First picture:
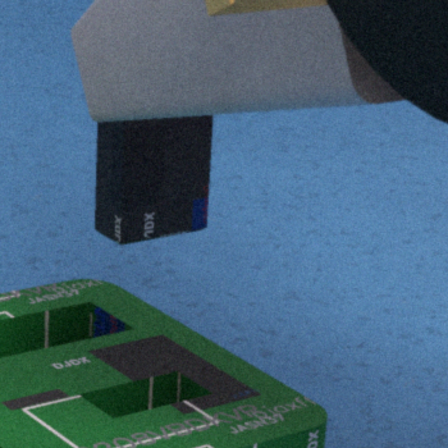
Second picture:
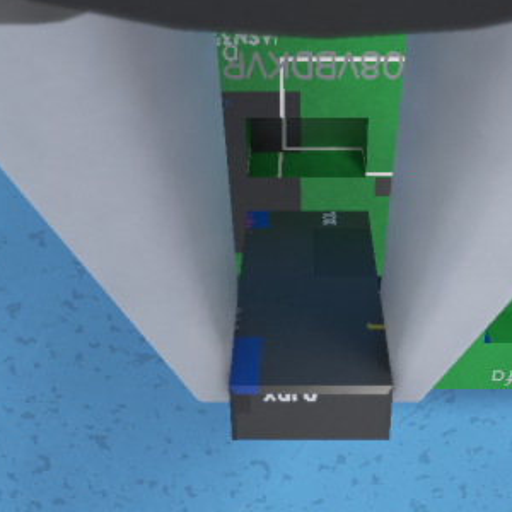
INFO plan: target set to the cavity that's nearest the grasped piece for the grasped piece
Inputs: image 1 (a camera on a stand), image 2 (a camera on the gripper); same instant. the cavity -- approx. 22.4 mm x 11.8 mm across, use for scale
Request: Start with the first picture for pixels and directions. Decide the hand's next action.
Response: It's lined up and straight, so guide it straight in.
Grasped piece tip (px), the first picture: [151, 231]
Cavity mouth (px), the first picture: [146, 394]
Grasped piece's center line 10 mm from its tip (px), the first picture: [153, 178]
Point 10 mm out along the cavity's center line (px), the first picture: [148, 344]
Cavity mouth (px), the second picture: [306, 148]
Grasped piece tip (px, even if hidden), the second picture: [307, 232]
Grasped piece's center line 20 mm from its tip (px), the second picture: [308, 298]
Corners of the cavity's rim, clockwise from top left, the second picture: [245, 117], [368, 117], [365, 177], [247, 177]
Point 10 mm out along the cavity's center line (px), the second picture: [306, 170]
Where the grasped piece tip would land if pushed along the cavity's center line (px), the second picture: [306, 152]
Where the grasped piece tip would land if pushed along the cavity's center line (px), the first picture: [143, 392]
